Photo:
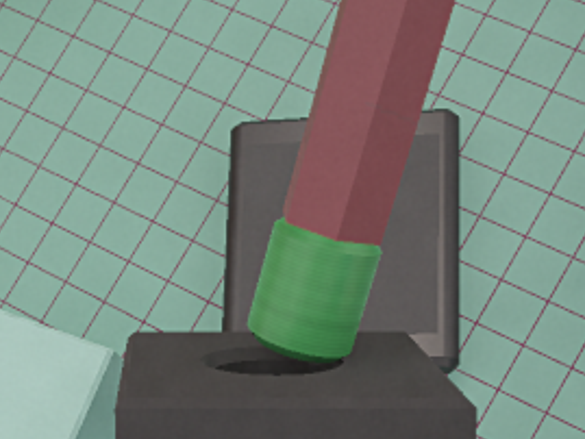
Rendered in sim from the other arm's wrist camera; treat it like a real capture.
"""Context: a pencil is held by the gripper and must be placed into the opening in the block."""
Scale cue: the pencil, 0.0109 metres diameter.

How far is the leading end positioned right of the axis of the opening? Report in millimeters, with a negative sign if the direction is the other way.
2.5

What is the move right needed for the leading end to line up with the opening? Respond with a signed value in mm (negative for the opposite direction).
-2.5

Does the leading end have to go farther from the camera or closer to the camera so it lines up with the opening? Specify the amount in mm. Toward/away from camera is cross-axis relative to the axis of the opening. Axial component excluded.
closer, 1.1 mm

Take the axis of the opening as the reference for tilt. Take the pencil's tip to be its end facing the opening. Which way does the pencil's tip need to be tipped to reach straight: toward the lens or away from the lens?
Toward the lens, by 6°.

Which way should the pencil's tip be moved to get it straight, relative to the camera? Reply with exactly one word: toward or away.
toward

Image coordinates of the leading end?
[296, 345]

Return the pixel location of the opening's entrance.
[271, 360]

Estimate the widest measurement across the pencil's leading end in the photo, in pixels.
87 px

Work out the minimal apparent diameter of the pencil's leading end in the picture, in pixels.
25 px

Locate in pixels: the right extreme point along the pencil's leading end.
[338, 356]

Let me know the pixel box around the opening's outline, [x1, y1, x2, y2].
[212, 348, 331, 372]

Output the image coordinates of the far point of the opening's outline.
[272, 348]

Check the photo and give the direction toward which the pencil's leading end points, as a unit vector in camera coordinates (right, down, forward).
[-0.23, 0.90, 0.37]

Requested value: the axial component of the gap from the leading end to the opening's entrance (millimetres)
1.3 mm

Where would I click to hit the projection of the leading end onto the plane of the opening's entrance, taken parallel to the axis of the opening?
[296, 358]
